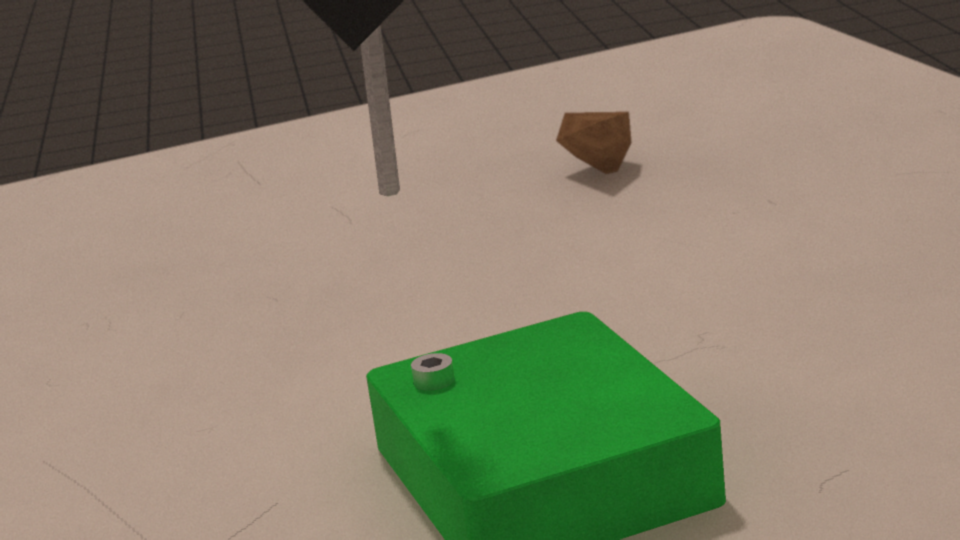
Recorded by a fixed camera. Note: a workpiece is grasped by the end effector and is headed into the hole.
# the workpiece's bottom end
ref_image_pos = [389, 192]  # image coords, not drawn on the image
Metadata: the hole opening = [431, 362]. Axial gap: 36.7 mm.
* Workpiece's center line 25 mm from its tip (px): [374, 66]
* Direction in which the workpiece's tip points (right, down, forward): [0.09, 0.91, 0.41]
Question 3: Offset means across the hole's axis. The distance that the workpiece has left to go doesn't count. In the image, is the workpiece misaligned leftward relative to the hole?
Yes
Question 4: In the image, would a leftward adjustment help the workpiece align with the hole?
No
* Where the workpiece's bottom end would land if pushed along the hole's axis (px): [415, 367]
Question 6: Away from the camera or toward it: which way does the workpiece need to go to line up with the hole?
away
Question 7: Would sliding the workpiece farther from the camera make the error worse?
No
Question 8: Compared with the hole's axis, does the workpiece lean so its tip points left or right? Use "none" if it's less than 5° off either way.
none
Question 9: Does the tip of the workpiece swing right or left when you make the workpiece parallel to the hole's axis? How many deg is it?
Right, 1°
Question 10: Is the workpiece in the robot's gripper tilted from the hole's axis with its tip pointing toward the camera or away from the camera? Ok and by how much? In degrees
Away, 2°
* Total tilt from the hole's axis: 2°
